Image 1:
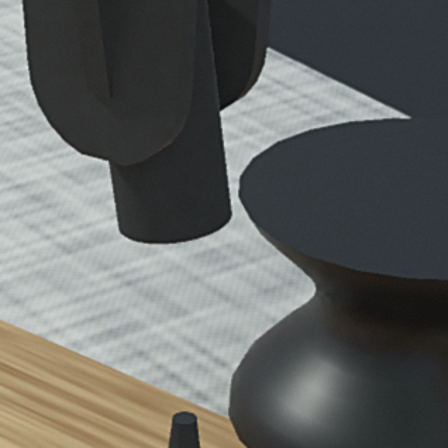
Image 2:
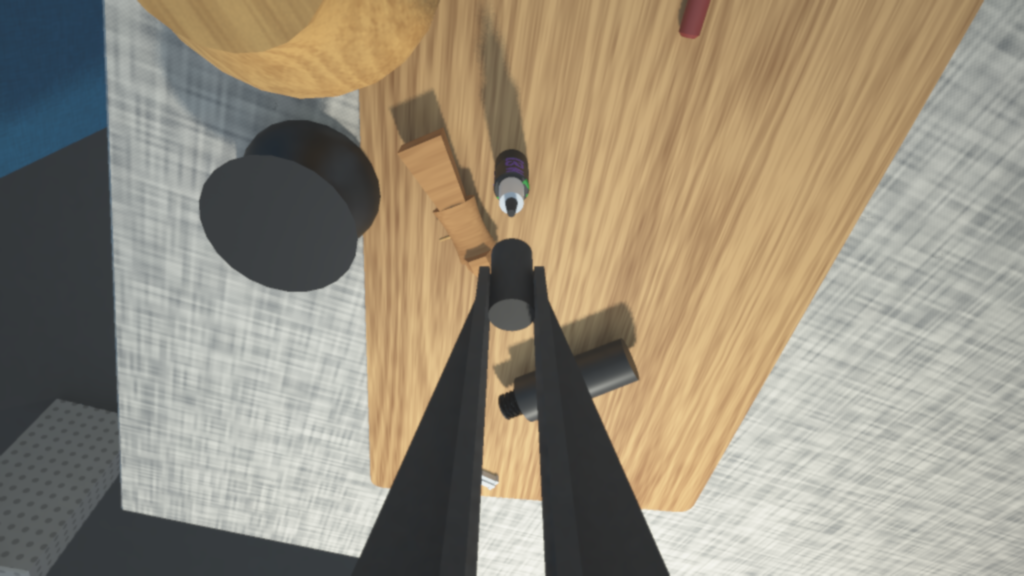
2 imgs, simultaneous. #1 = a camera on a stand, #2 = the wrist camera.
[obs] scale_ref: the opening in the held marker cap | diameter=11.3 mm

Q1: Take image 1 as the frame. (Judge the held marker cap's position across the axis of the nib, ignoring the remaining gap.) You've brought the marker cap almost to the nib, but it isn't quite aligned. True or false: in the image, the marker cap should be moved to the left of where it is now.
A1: False
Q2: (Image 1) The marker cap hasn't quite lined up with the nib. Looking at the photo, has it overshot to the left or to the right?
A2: It has overshot to the left.
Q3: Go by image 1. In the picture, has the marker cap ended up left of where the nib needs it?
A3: Yes
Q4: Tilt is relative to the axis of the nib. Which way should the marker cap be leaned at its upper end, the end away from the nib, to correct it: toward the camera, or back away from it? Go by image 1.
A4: Toward the camera
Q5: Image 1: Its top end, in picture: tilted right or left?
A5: left
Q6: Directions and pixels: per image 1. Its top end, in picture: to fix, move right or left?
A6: right
